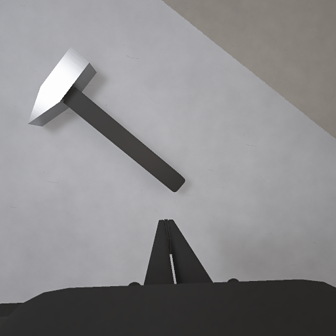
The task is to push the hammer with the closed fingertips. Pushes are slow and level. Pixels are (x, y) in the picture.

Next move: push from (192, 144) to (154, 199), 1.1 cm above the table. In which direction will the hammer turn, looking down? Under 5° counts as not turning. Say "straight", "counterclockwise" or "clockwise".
clockwise
